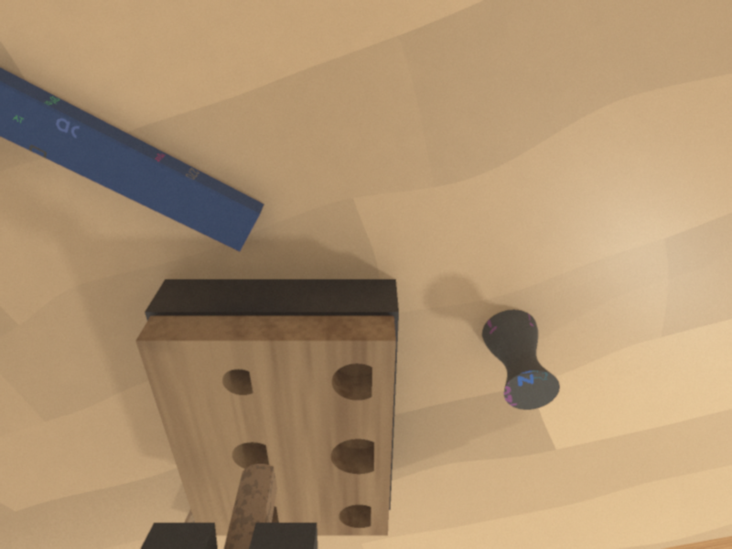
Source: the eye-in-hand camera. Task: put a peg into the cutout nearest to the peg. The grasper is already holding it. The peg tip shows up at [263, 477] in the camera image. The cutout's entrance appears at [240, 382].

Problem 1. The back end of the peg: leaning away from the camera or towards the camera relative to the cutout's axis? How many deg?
0°
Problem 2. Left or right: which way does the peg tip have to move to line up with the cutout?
Left
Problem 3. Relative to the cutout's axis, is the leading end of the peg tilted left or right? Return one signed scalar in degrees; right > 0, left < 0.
0
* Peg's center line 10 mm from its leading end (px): [255, 515]
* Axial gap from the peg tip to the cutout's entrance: 32.0 mm
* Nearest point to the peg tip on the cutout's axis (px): [213, 475]
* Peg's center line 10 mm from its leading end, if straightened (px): [255, 515]
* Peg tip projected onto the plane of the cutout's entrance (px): [281, 384]
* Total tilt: 0°
